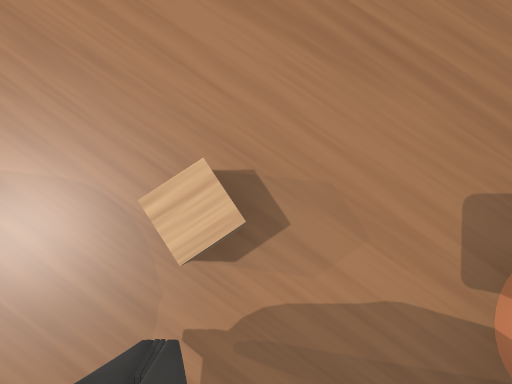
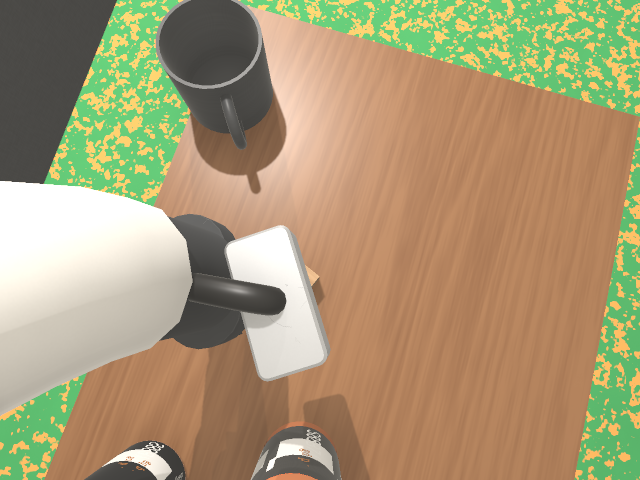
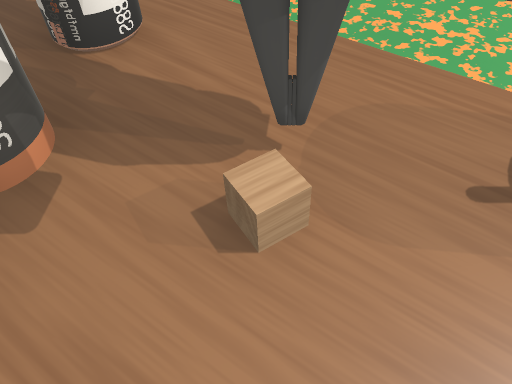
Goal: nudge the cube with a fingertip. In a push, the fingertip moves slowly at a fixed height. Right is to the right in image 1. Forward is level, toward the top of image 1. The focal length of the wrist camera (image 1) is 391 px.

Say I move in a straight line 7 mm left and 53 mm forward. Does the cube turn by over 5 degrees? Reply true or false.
true

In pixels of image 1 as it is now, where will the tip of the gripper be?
(146, 196)
